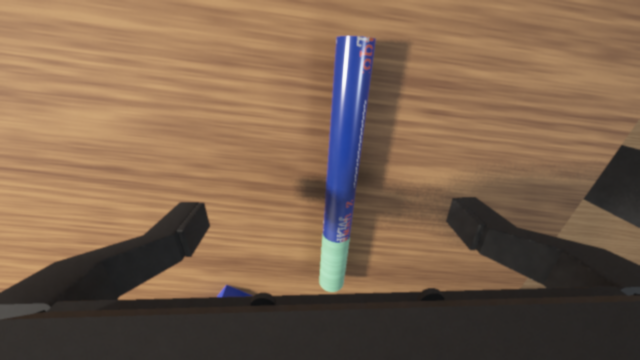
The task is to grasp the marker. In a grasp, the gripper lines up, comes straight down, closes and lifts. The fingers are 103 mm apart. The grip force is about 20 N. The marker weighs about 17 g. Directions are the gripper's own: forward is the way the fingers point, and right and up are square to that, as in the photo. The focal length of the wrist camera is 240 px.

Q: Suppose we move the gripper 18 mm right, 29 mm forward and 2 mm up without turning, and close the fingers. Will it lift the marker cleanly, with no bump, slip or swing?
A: Yes.

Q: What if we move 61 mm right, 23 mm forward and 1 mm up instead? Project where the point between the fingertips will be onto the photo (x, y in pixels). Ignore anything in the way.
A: (444, 182)

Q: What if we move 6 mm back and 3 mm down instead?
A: (330, 226)

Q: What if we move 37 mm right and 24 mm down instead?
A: (406, 252)

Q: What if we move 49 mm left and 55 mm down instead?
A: (235, 301)

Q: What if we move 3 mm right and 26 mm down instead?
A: (334, 256)

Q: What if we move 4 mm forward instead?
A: (329, 207)
